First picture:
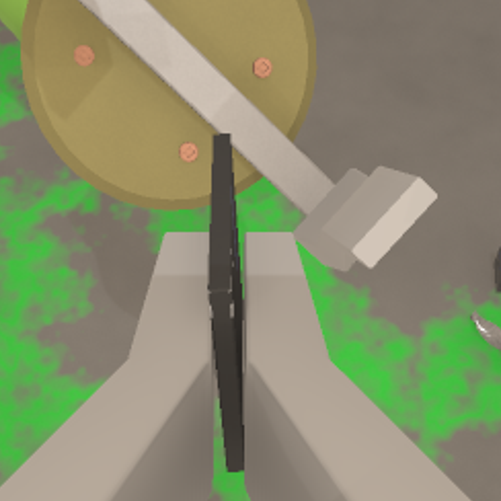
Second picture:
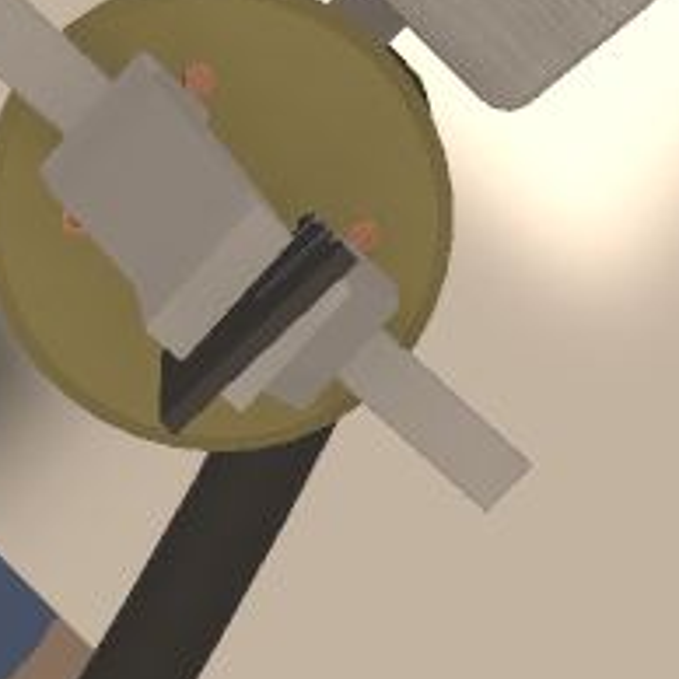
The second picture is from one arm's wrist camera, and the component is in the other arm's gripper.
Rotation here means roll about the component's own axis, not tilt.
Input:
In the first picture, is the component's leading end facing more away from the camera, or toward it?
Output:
away

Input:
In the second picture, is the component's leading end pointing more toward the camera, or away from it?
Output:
toward

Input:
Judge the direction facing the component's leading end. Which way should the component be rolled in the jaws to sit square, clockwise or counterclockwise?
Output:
counterclockwise

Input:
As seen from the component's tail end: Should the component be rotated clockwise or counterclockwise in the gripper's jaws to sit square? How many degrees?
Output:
clockwise, 4°

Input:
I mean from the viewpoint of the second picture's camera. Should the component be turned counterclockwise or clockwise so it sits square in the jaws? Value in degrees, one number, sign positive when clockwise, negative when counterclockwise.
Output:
-4
